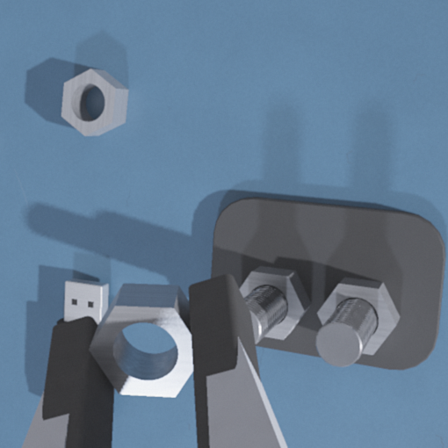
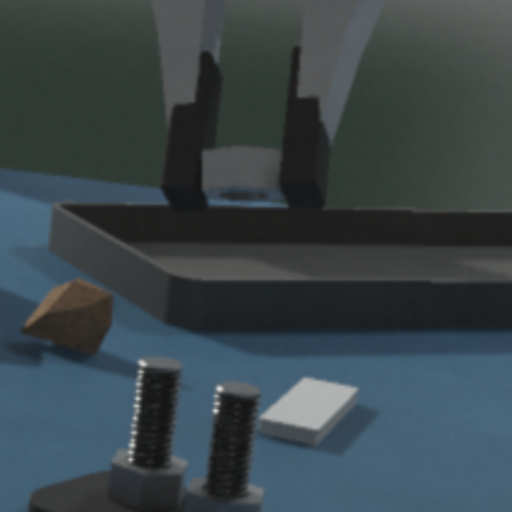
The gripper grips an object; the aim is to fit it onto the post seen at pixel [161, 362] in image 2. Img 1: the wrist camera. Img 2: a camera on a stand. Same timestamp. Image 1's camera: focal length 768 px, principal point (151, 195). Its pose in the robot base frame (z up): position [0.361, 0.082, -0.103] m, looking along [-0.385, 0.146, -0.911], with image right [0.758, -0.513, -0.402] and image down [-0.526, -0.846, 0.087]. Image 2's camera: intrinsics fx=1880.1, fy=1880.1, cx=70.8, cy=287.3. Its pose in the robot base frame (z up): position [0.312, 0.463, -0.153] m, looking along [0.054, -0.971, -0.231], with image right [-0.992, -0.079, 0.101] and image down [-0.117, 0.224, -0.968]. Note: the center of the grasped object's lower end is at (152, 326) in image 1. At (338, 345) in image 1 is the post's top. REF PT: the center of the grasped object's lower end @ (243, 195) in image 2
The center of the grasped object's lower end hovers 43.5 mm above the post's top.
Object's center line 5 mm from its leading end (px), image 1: (148, 341)
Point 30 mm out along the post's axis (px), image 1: (307, 390)
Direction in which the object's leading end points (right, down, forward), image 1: [0.12, -0.33, 0.94]
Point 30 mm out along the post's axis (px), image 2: (176, 230)
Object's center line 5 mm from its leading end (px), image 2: (243, 171)
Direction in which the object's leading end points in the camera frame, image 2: [-0.03, 0.99, -0.13]
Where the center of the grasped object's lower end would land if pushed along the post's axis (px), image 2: (218, 399)
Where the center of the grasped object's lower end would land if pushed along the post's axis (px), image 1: (231, 278)

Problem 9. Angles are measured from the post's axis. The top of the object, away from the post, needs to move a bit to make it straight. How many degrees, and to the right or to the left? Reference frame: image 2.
6° to the right

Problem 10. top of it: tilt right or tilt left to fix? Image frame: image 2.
right

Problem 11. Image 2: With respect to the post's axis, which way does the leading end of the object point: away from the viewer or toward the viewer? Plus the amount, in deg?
20° toward

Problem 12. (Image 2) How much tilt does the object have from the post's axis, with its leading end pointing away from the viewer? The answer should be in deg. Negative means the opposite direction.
-20

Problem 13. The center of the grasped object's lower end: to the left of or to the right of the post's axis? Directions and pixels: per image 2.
Right

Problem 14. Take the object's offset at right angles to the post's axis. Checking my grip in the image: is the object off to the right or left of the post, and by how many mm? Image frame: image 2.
Right, 13.1 mm

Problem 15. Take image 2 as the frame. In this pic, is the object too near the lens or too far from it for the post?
Too near

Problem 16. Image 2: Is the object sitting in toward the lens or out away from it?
in
